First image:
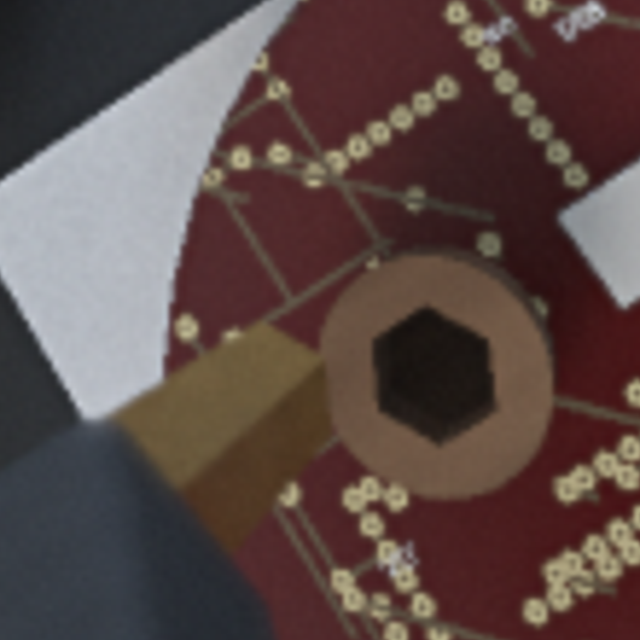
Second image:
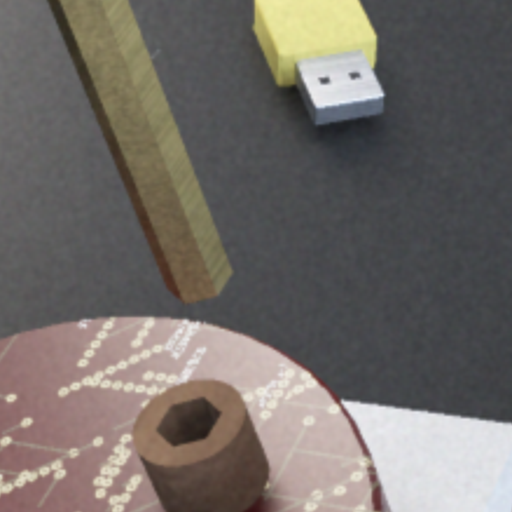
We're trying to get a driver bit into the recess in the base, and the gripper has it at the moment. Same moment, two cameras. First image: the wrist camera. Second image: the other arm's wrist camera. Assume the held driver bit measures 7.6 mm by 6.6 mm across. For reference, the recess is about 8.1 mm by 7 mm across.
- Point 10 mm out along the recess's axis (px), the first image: x=420, y=396
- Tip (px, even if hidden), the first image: x=268, y=394
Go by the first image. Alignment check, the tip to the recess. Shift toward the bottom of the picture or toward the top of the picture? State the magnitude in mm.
0.6 mm down
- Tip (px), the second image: x=201, y=283
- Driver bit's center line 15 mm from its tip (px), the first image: x=220, y=434
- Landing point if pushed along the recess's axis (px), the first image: x=308, y=360
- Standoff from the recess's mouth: 16.8 mm
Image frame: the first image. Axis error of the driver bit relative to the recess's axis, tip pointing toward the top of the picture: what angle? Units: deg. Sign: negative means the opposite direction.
0.0
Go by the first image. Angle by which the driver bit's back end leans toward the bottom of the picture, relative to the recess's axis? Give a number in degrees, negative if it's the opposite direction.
0.0
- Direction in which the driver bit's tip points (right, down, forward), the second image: [0.31, 0.75, 0.58]
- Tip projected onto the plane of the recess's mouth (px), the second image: x=243, y=389
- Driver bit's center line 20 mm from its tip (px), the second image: x=145, y=144
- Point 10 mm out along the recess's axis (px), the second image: x=162, y=360
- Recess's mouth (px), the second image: x=188, y=421
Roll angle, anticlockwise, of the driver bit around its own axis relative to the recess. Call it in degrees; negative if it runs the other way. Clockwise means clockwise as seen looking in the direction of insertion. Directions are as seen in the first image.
-0.5
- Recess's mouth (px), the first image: x=433, y=375
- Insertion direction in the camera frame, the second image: [0.31, 0.75, 0.58]
